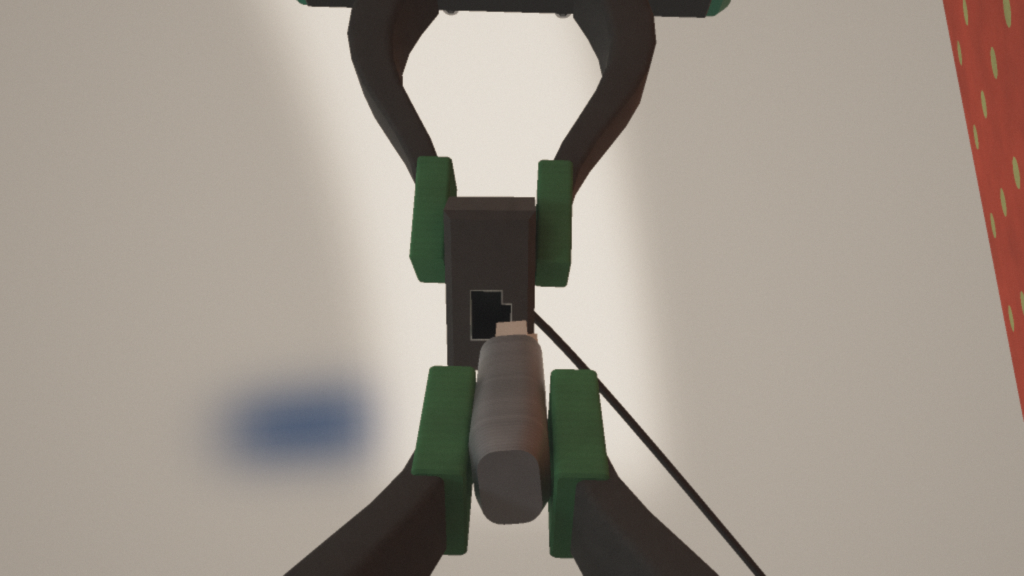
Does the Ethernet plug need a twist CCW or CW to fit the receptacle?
It needs a 6° twist CW.

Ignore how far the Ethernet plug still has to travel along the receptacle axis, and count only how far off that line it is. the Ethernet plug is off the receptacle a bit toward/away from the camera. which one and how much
away, 3.3 mm

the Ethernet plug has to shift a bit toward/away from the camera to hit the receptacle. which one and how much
toward, 3.3 mm

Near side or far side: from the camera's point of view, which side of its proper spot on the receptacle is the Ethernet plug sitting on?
Far side

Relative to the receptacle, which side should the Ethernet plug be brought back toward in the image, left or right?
Left
